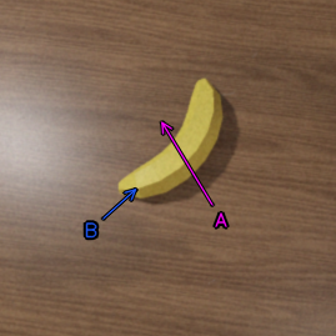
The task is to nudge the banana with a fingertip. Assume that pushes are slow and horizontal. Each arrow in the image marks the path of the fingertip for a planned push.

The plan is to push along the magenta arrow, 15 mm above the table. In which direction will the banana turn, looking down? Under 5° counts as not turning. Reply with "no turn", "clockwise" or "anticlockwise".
clockwise
